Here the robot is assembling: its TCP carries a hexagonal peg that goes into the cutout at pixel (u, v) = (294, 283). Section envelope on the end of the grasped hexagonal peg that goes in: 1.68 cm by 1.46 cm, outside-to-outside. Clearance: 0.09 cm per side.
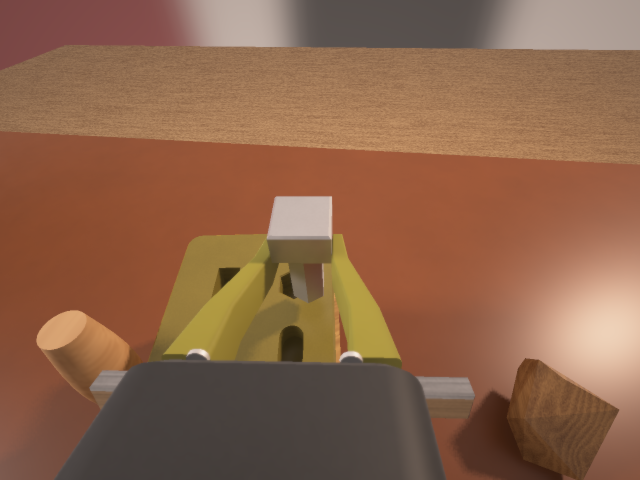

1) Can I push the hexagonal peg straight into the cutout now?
No. Twist the hexagonal peg 2° counterclockwise, as seen from its tail end. Shift the hexagonal peg 7.1 mm left and 11.6 mm away from the camera. Then guide it straight in.
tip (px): (309, 288)
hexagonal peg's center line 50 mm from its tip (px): (301, 216)
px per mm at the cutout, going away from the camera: 1.5
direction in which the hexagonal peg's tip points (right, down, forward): [0.03, 0.67, 0.74]
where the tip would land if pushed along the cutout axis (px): (310, 299)
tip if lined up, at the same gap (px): (292, 272)
